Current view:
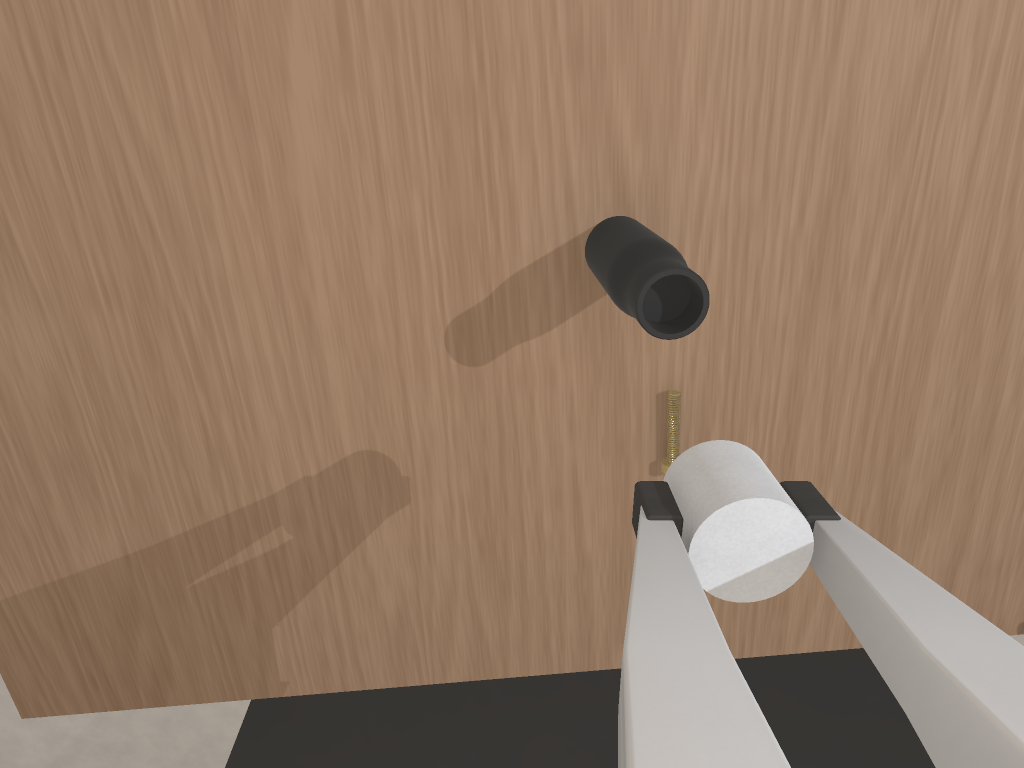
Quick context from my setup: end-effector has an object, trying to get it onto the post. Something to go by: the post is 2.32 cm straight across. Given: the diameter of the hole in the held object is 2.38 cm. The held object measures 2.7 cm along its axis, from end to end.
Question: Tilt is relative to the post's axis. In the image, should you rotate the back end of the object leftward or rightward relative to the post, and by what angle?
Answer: Rightward, 3°
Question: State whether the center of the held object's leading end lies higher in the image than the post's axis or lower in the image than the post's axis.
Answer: Lower
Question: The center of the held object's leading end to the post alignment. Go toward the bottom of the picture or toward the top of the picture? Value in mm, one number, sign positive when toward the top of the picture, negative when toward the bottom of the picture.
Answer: +31.7
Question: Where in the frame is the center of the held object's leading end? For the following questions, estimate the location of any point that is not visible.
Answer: (714, 486)
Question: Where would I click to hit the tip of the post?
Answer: (673, 304)
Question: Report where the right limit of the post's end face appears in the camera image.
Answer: (708, 304)
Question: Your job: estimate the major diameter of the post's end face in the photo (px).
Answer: 74 px
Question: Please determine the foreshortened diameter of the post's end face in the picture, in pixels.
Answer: 66 px
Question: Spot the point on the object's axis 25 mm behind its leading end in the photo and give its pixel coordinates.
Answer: (747, 545)
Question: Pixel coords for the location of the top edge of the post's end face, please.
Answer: (676, 269)
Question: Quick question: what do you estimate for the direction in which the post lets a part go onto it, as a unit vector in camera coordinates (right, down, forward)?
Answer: [-0.05, -0.38, 0.92]
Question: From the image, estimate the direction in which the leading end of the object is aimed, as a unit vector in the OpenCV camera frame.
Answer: [0.00, -0.36, 0.93]
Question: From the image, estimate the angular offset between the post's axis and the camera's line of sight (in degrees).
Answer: 22 degrees
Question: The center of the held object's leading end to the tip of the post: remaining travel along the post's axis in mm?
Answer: 55.1 mm
